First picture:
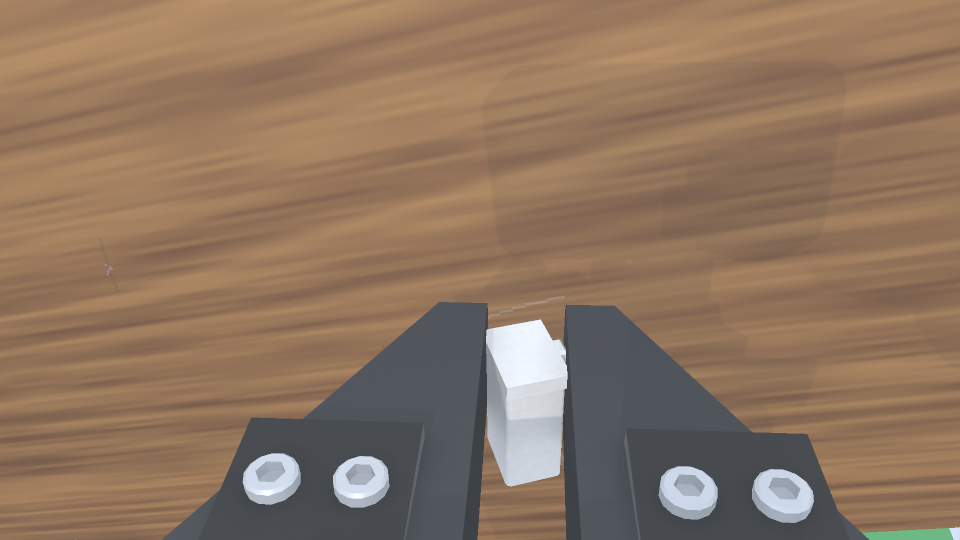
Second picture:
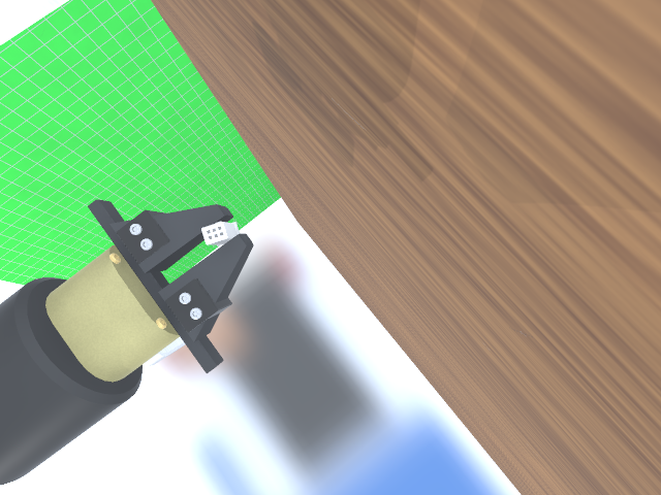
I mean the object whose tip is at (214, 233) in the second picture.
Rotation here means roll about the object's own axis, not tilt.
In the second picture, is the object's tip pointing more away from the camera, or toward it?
Toward
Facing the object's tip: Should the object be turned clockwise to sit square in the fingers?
No
